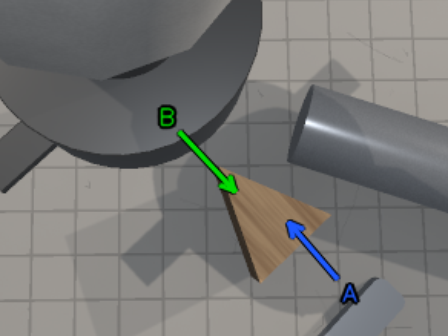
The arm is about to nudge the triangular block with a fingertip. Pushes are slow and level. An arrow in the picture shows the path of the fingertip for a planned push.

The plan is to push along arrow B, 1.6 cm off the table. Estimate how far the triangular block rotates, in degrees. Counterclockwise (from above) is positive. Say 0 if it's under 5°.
0
